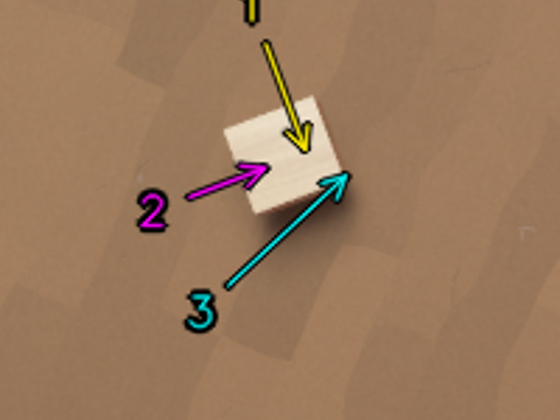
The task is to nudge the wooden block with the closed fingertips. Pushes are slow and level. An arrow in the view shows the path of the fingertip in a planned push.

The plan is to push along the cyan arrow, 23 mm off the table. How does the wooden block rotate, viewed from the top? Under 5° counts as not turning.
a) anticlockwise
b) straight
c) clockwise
a
